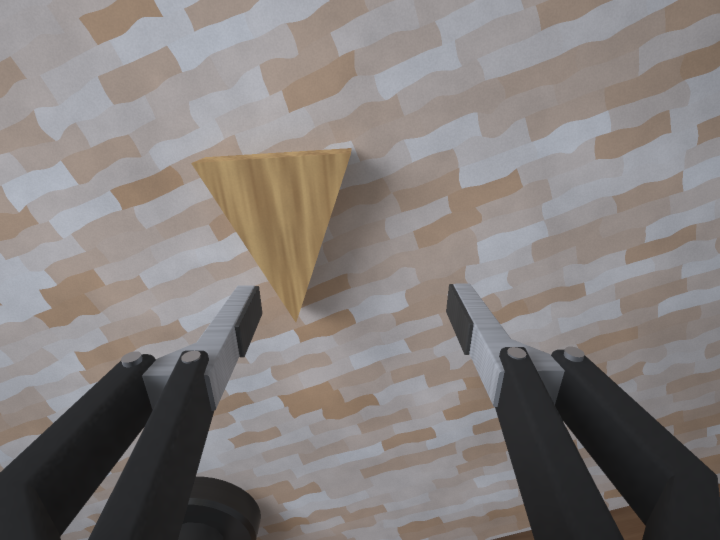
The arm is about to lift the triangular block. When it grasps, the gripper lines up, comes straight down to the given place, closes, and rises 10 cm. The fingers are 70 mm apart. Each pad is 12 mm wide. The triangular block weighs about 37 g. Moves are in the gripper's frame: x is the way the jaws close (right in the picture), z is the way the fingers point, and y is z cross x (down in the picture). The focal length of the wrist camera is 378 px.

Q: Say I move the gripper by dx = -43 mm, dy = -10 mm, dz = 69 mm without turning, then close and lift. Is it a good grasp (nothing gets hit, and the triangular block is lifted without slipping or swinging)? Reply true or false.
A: true
